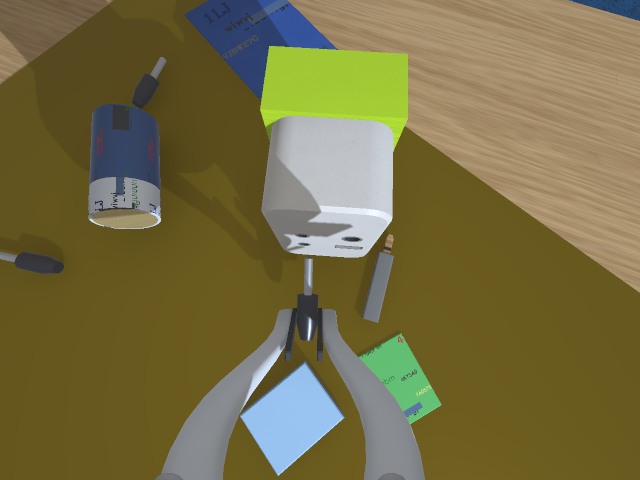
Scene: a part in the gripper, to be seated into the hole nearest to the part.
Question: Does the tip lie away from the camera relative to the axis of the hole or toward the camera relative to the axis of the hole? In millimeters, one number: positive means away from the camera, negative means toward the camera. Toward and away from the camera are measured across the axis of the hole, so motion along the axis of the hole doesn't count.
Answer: 1.1
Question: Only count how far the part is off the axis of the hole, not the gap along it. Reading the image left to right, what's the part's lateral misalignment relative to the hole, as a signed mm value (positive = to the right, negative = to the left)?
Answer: +2.7 mm
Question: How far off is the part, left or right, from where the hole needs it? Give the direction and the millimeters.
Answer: 2.7 mm right
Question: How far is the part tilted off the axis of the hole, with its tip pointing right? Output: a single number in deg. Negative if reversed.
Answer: -3.3
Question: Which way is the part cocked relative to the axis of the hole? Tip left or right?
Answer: Left
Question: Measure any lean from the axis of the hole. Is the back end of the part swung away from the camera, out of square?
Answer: Yes
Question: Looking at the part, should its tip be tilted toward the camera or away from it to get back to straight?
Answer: away
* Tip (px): (308, 257)
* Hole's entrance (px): (304, 244)
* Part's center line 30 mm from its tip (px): (307, 320)
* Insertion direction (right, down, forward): [0.07, -0.97, 0.25]
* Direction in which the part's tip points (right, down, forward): [0.03, -1.00, -0.02]
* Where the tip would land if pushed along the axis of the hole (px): (309, 245)
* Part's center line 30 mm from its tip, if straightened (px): (303, 323)
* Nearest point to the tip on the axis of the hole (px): (303, 256)
